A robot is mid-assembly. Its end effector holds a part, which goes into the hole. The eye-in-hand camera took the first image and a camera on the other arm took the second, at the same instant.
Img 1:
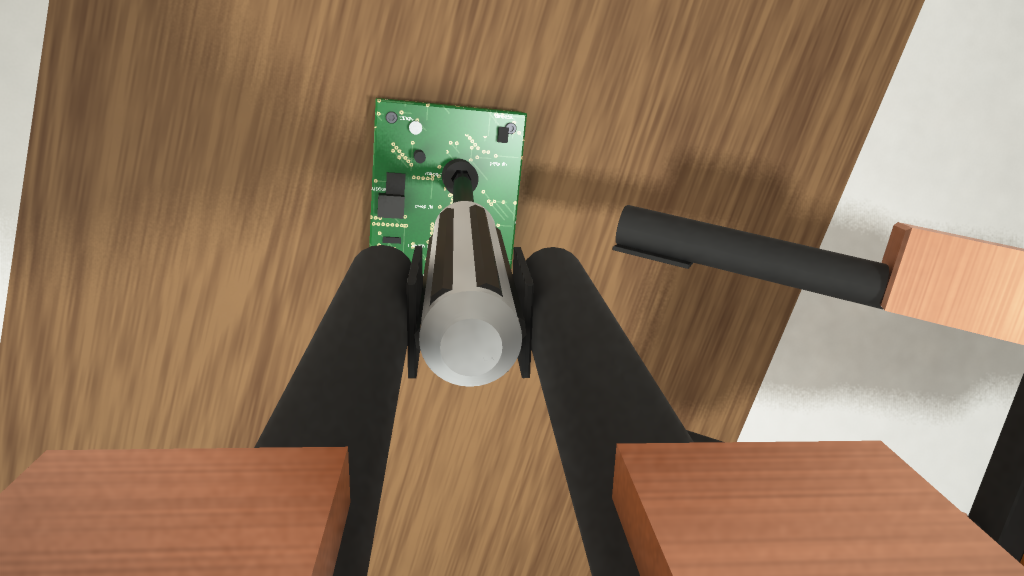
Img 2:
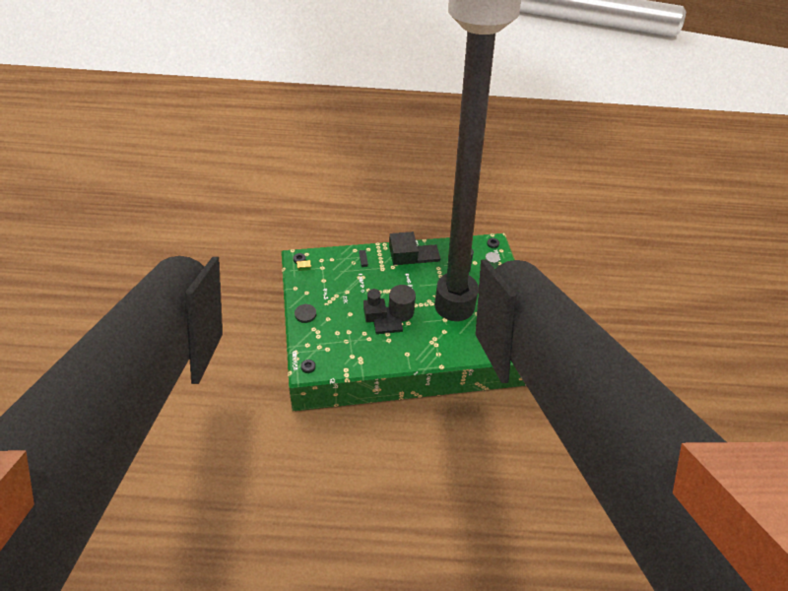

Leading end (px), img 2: (456, 286)
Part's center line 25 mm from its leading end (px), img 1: (462, 193)
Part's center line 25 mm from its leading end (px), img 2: (463, 214)

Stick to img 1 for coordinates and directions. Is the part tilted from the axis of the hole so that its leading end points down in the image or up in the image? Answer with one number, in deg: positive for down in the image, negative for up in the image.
0

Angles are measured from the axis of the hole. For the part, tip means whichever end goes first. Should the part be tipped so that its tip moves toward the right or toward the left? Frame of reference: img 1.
Its tip should move toward the left.

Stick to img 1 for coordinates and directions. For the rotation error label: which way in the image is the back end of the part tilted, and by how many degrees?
Left, 6°
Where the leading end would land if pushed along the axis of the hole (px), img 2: (456, 287)
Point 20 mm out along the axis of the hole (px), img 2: (466, 235)
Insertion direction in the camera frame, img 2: [-0.04, 0.66, 0.75]

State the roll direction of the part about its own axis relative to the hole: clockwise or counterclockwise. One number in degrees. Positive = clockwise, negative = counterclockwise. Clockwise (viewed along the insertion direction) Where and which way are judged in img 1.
-4
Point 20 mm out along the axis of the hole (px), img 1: (468, 188)
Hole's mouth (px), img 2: (457, 286)
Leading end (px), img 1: (462, 180)
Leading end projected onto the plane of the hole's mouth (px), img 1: (462, 180)
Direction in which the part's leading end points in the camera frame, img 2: [-0.01, 0.73, 0.68]
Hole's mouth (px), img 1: (461, 179)
